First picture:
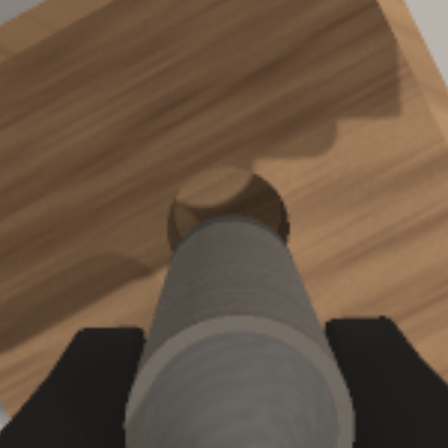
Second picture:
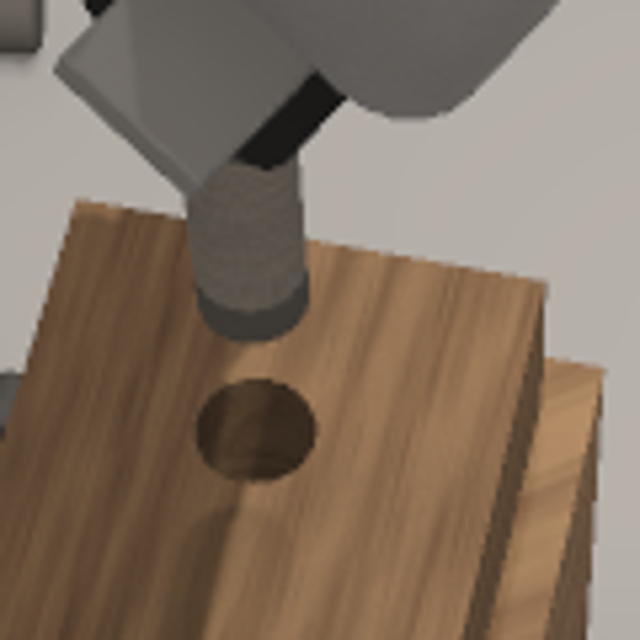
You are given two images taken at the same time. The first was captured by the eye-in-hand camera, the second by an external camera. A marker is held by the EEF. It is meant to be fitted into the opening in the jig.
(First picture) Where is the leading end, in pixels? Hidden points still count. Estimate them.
(232, 278)
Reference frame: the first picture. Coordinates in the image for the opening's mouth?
(228, 228)
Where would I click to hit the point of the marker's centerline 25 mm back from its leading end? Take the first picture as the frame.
(233, 309)
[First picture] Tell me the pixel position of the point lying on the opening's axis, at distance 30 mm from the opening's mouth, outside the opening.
(228, 250)
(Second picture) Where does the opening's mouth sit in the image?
(255, 430)
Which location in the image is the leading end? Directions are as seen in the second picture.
(253, 300)
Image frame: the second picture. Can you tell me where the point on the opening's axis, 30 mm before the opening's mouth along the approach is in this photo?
(244, 329)
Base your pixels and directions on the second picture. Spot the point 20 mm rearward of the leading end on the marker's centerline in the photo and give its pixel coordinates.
(245, 223)
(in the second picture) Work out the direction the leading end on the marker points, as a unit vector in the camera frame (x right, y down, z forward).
[0.00, 0.42, 0.91]
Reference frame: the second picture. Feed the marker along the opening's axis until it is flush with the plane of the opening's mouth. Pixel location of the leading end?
(268, 437)
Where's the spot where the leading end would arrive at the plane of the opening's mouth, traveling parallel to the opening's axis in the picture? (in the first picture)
(230, 244)
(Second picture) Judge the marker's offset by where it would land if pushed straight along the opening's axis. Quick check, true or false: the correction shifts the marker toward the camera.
False
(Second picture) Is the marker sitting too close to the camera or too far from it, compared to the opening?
Too close
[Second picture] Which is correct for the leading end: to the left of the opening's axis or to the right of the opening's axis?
Right
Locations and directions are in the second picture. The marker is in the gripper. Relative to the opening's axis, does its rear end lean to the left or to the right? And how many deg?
0°
